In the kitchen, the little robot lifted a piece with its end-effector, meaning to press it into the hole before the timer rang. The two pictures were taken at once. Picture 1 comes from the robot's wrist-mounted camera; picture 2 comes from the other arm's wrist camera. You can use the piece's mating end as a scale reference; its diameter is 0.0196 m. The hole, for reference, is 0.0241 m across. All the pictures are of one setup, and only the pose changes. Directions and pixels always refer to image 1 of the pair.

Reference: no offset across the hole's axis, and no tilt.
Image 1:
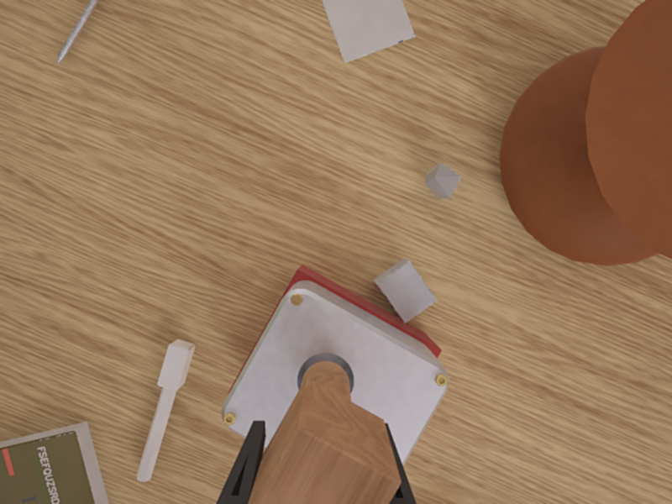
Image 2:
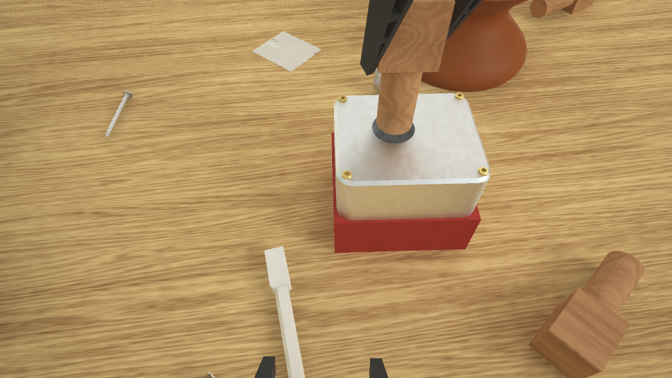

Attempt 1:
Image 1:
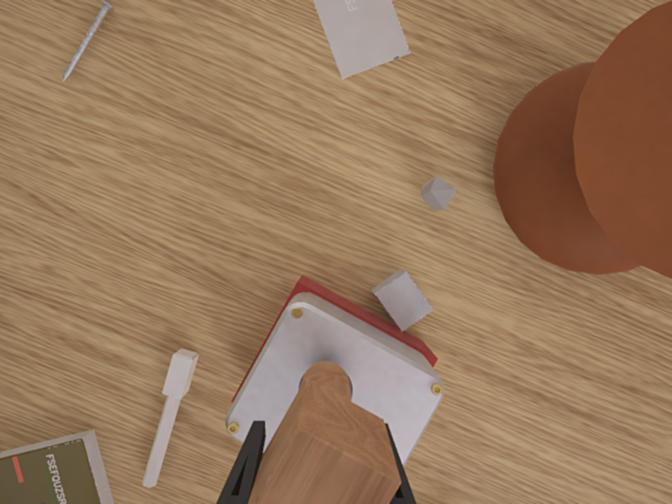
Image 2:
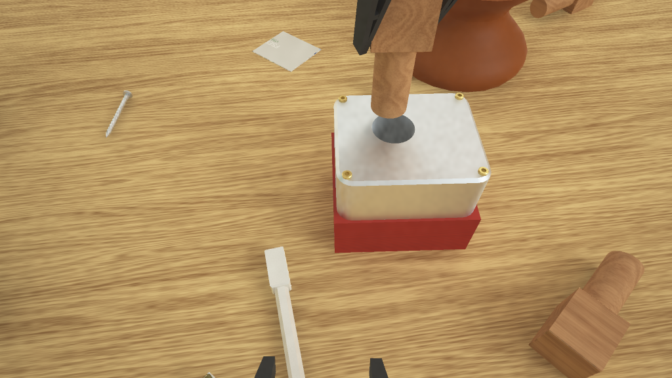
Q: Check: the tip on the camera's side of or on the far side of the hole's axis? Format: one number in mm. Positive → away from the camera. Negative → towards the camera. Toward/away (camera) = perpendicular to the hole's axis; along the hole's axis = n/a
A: -6.7
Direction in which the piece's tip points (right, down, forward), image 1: [-0.01, -0.04, 1.00]
